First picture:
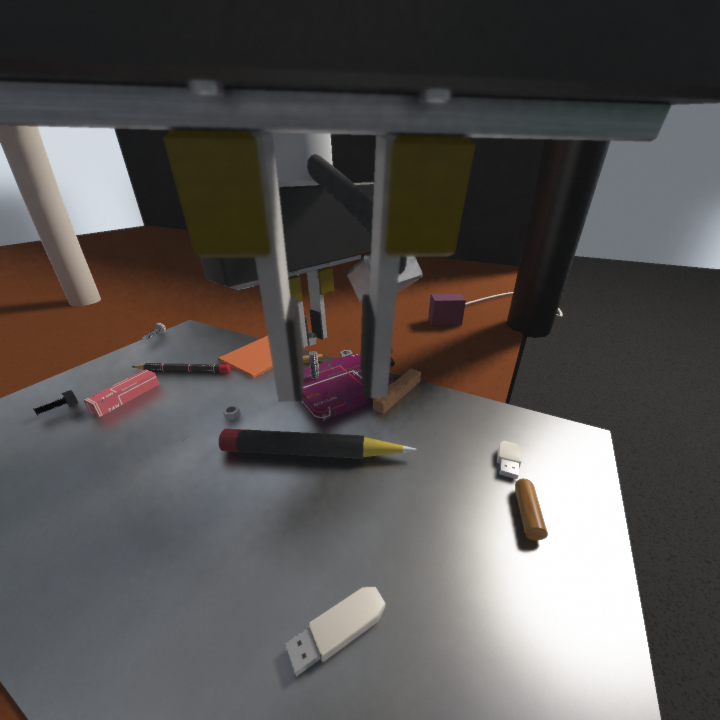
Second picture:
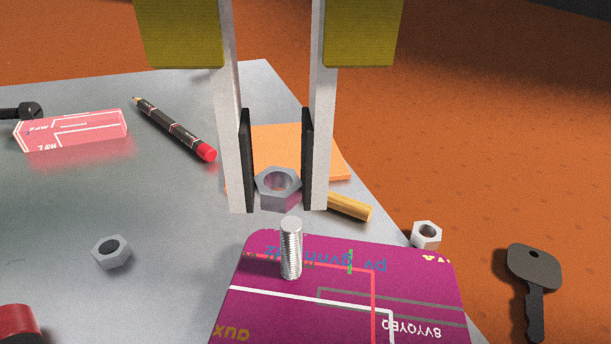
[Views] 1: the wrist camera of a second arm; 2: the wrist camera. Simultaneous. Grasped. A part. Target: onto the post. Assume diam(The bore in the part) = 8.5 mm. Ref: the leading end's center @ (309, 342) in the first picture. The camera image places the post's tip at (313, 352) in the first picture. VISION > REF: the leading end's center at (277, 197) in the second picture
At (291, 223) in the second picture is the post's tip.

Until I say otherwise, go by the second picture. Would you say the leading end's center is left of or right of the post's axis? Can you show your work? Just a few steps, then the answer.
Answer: Leading end at (277, 197), post at (291, 223)
Gap along the axis ≈ 13.3 mm
Pushed straight on, it lands at (278, 226)
Its miss has a component of 12.6 px left
Scale that way ≈ 3.02 px/mm
Offset = 12.6 / 3.02 = 4.2 mm
Answer: left
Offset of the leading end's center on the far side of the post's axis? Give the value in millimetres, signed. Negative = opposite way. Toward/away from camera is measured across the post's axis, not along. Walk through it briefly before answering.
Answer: The second picture: leading end at (277, 197), post at (291, 223)
The first picture: leading end at (309, 342), post at (313, 352)
Let g be the gap along the axis, d the offset away from the second picture's camera, and s the offset to the right in the second picture
s ≈ -4.2 mm
In the second picture it looks 7.9 mm out along the axis: 0.68 g + 0.73 d + 0.02 s = 7.9
In the first picture it looks -2.6 mm across the axis (right is positive): -0.58 d + 0.81 s = -2.6
Solving: g = 13.2 mm, d = -1.4 mm
Answer: -1.4
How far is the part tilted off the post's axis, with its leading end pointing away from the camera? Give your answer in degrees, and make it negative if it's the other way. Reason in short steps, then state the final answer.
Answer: Leading end at (277, 197)
10 mm back along its center line: (278, 172)
If it were straight, that would be at (276, 171)
The difference has a component of 1.1 px toward the camera
At about 2.17 px/mm, that's 1.1 / 2.17 = 0.5 mm
Its upper end leans asin(0.5 / 10) = 3° that way, so its leading end points away from the camera
Answer: 3
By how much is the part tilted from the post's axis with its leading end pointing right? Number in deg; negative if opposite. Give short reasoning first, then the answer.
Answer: Leading end at (277, 197)
10 mm back along its center line: (278, 172)
If it were straight, that would be at (276, 171)
The difference has a component of 1.6 px right
At about 3.51 px/mm, that's 1.6 / 3.51 = 0.5 mm
Its upper end leans asin(0.5 / 10) = 3° that way, so its leading end points left
Answer: -3
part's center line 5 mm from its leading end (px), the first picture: (309, 337)
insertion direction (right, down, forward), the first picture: [0.00, 0.87, 0.50]
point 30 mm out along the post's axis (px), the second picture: (291, 149)
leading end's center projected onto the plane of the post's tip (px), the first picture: (310, 354)
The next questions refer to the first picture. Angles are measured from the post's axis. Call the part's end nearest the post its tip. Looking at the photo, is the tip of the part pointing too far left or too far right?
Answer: It's pointing too far left.
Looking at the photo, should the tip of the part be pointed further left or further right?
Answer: It should be pointed further right.
